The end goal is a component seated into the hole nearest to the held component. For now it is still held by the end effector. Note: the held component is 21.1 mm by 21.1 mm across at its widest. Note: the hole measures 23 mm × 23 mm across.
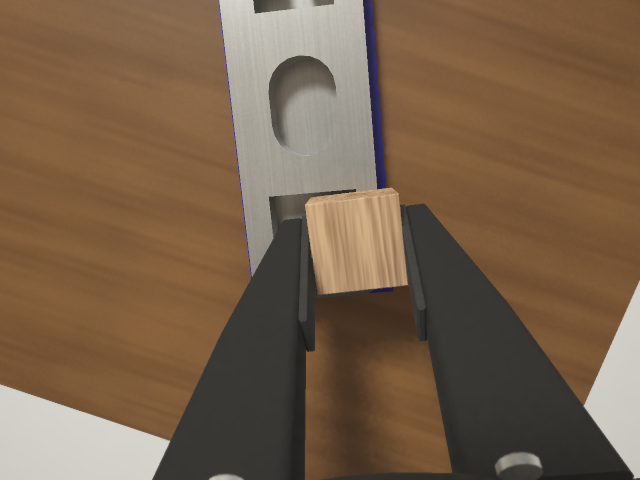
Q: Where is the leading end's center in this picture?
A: [355, 232]
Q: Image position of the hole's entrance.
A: [316, 236]
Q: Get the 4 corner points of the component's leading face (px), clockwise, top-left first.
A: [310, 197], [391, 187], [399, 266], [320, 275]
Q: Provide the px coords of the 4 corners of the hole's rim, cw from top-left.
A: [268, 196], [355, 189], [362, 274], [278, 281]
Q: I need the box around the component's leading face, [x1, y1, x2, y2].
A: [310, 187, 399, 275]
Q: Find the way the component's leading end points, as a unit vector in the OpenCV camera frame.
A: [0.05, -0.16, 0.99]
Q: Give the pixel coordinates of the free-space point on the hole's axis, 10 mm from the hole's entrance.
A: [312, 242]
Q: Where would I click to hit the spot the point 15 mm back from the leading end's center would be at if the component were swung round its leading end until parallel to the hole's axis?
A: [355, 242]
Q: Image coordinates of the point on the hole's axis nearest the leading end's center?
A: [315, 236]
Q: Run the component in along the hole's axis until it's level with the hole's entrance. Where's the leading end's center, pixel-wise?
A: [355, 231]
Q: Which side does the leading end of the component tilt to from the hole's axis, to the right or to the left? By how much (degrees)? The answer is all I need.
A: Left, 1 degree
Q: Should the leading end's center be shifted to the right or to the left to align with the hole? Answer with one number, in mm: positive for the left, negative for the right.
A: +10.5
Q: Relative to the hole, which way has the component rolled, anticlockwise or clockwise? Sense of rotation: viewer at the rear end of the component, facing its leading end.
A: Anticlockwise
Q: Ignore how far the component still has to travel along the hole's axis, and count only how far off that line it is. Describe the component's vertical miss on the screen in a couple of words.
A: Too far up
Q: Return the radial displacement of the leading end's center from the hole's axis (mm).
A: 10.6 mm
